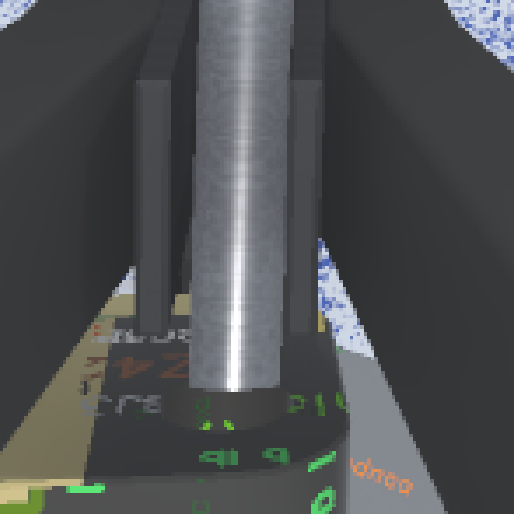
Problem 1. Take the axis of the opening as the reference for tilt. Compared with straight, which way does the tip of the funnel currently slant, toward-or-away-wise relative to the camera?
Toward the camera

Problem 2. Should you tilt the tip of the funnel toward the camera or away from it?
away

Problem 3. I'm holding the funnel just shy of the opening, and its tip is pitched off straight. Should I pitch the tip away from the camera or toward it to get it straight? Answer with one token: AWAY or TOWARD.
AWAY

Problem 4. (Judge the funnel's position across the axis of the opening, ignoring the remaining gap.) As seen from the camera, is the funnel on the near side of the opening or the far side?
near

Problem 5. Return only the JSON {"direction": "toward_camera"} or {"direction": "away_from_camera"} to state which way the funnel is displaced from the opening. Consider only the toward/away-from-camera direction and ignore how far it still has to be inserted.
{"direction": "toward_camera"}

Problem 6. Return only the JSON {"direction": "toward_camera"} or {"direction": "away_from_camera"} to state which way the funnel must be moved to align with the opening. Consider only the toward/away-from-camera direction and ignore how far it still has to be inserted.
{"direction": "away_from_camera"}

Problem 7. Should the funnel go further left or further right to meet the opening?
left

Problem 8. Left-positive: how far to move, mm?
1 mm
